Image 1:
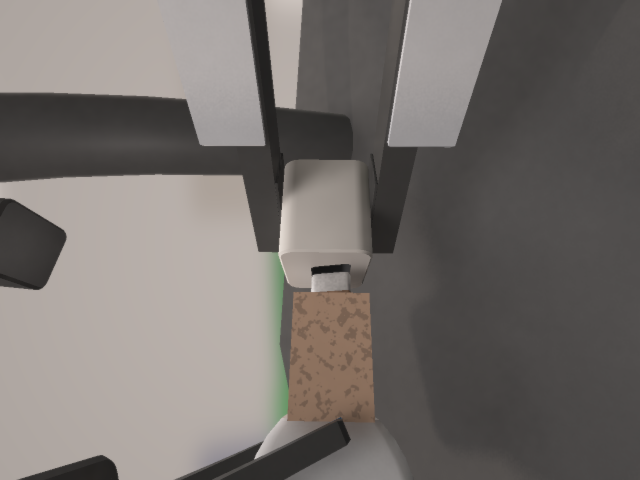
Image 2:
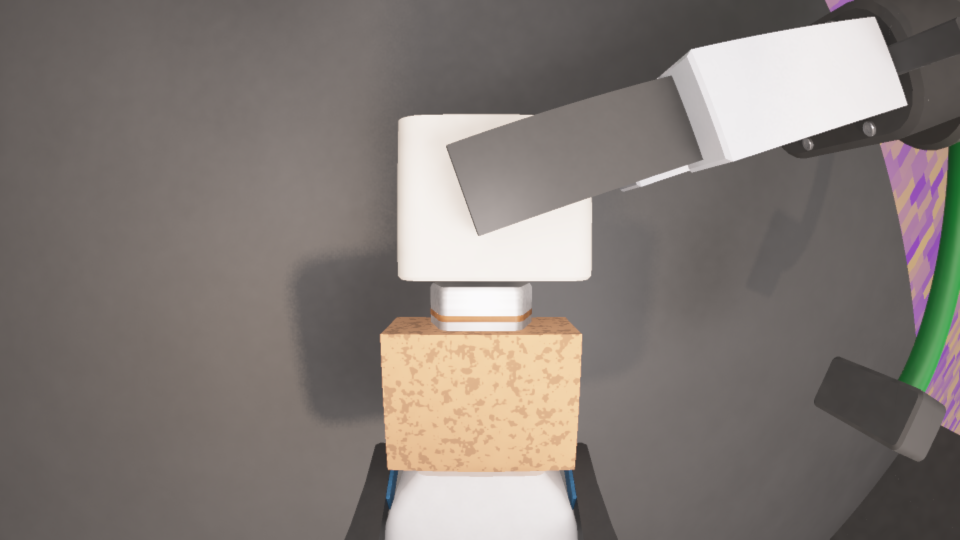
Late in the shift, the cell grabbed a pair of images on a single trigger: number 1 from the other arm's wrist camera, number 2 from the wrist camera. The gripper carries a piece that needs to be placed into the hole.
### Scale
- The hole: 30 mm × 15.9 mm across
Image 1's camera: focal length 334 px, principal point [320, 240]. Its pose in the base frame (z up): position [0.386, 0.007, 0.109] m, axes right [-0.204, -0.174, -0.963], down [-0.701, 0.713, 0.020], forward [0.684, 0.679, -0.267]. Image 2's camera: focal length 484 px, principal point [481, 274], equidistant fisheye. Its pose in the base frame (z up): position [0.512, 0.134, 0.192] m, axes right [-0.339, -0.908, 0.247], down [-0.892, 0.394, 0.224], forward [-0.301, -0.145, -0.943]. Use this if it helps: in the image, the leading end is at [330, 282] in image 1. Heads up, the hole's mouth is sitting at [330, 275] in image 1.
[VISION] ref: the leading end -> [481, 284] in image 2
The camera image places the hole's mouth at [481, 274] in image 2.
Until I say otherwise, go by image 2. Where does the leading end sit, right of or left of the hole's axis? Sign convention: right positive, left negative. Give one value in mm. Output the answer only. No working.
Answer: 0
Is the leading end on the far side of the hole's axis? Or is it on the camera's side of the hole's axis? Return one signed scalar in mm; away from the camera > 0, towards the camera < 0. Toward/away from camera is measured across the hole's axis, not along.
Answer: 0
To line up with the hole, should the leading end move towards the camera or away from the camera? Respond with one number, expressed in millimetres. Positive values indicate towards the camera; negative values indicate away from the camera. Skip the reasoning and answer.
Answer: 0
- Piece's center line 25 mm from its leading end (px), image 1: [329, 343]
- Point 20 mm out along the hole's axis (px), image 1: [330, 322]
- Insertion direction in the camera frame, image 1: [0.02, -0.91, 0.41]
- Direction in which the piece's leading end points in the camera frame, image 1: [0.02, -0.91, 0.41]
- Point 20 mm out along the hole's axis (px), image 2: [481, 345]
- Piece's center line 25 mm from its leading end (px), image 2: [481, 372]
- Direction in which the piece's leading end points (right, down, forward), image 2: [0.00, -1.00, -0.09]
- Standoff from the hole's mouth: 3 mm
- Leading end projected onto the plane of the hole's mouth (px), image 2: [481, 274]
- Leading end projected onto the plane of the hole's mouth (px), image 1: [330, 275]
